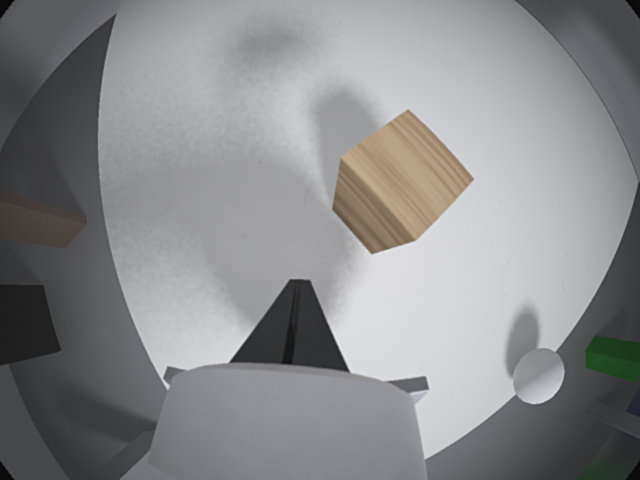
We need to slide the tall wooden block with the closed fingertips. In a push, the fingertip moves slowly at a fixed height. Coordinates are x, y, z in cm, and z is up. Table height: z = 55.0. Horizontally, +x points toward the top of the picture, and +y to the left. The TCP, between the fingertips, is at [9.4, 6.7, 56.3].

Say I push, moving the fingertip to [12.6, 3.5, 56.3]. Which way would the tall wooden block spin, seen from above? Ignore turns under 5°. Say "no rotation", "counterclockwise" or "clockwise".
no rotation

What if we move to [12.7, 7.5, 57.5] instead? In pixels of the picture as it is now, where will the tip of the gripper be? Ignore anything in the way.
[280, 214]

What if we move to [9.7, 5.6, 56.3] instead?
[323, 281]

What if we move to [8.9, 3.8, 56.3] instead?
[361, 297]

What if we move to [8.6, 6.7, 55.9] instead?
[301, 302]

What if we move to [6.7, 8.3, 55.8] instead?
[270, 337]
